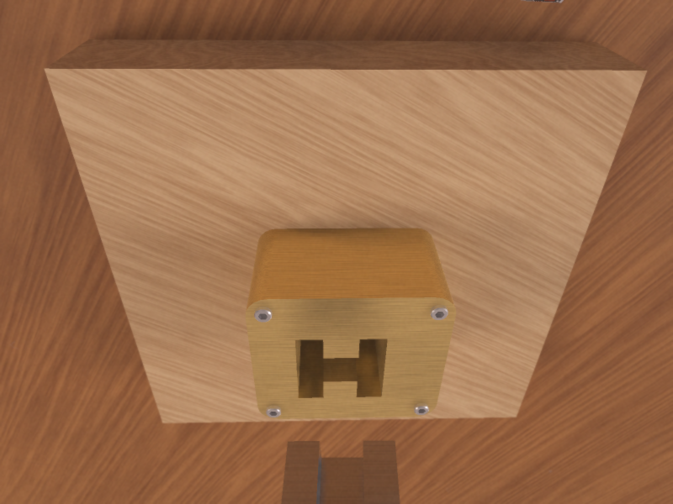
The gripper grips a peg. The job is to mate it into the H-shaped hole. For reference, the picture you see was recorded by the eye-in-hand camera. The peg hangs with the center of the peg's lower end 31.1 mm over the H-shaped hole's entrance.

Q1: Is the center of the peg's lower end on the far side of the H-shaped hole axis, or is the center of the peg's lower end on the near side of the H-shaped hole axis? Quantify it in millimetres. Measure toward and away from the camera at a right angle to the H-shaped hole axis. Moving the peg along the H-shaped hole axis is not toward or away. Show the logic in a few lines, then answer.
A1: Tip at (343, 468), H-shaped hole at (340, 370)
Gap along the axis ≈ 31.1 mm
Pushed straight in, it lands at (339, 380)
Its miss has a component of 10.3 px to the far side
Scale that way ≈ 1.96 px/mm
Offset = 10.3 / 1.96 = 5.3 mm
Answer: far side, 5.3 mm

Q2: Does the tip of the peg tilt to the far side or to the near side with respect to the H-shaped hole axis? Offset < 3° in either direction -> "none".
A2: none

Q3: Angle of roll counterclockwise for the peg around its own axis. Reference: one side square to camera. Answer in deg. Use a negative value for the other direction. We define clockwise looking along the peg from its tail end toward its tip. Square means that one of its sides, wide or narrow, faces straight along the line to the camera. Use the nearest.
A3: 3

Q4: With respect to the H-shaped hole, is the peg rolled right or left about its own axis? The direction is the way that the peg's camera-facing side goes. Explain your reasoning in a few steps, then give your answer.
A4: Across its tip, its midline runs from (293, 468) to (393, 467)
Matched to the H-shaped hole, that would run from (293, 466) to (393, 469)
So it's rolled about 3° left
Answer: left

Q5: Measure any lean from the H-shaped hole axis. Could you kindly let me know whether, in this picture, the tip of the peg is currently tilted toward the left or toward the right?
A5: The tip is tilted toward the right.

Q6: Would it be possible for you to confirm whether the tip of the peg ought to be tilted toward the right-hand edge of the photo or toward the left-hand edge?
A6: It ought to be tilted toward the left-hand edge.
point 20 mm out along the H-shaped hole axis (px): (342, 422)
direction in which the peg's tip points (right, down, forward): [0.02, -0.62, 0.78]
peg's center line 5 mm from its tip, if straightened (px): (343, 485)
